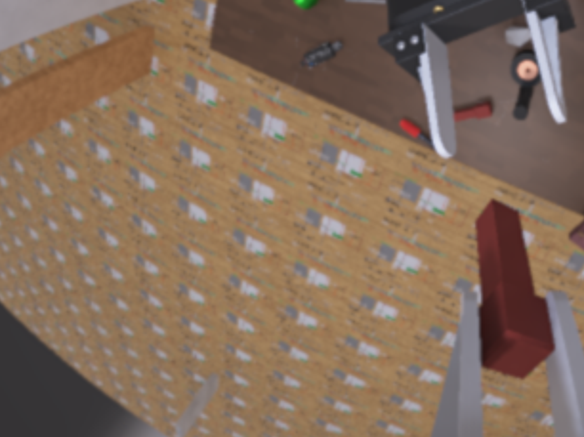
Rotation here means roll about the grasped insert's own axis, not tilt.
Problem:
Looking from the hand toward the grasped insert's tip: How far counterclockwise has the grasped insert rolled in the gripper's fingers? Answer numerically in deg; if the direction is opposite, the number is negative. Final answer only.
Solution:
-28
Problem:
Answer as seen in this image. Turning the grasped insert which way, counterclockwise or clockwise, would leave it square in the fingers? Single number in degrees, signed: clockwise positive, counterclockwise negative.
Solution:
-28
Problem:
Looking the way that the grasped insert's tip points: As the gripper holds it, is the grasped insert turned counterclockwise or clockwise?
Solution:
clockwise
